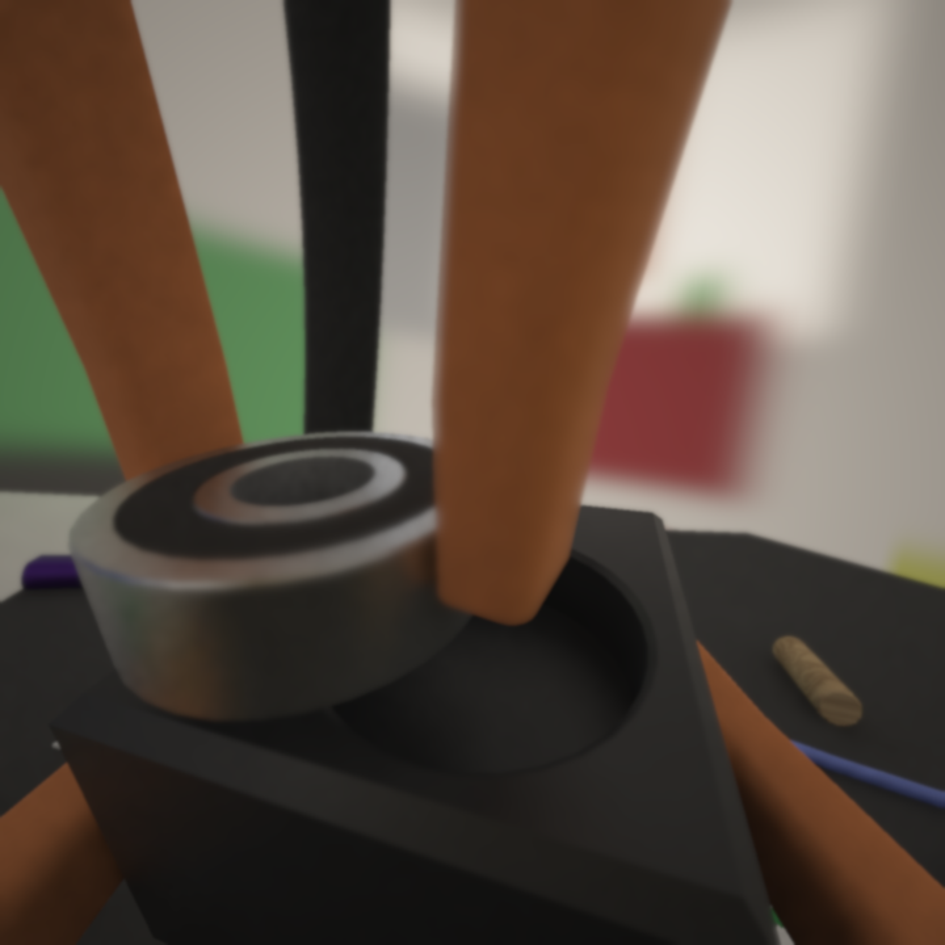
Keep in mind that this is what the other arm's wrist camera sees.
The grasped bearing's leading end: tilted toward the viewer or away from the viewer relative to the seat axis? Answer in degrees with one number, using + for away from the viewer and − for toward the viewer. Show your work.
If it were straight, the grasped bearing would be seen about 58° from end-on
It's seen about 58° from end-on
Its tail end leans 58 - 58 = 0°
=> 0
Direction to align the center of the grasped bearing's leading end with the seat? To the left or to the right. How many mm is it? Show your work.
Leading end at [321, 573], seat at [479, 609]
Gap along the axis ≈ 6.2 mm
Pushed straight in, it lands at [328, 618]
Its miss has a component of 152.0 px to the left
Scale that way ≈ 8.51 px/mm
Offset = 152.0 / 8.51 = 17.9 mm
=> Right, 17.9 mm
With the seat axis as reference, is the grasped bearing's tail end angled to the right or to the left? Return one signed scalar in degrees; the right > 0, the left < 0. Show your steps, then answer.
Leading end at [321, 573]
10 mm back along its center line: [308, 492]
If it were straight, that would be at [308, 492]
The difference has a component of 0.2 px to the right
At about 10.04 px/mm, that's 0.2 / 10.04 = 0.0 mm
Its tail end leans asin(0.0 / 10) = 0° that way
=> 0
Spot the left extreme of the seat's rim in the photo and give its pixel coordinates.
[315, 632]
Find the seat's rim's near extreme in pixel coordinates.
[530, 761]
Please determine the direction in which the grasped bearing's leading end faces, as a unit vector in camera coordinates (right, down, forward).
[0.01, 0.94, 0.35]
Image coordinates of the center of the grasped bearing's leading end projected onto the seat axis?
[479, 565]
